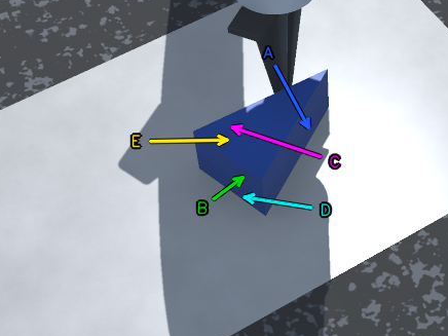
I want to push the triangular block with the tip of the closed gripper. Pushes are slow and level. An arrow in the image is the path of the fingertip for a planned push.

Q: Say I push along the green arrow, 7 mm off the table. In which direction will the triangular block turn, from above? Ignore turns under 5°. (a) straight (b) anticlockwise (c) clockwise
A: a
